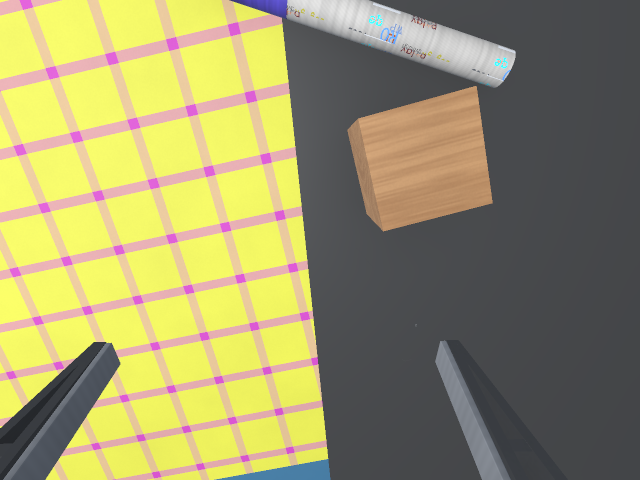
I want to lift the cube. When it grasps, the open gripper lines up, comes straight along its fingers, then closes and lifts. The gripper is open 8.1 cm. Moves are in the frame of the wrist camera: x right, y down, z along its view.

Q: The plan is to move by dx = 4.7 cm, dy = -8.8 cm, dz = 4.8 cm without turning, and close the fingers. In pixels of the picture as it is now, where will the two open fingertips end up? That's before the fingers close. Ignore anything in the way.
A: [309, 92] and [510, 92]

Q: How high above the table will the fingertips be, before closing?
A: 2.9 cm

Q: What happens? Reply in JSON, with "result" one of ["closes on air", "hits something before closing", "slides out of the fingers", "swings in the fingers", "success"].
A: {"result": "slides out of the fingers"}
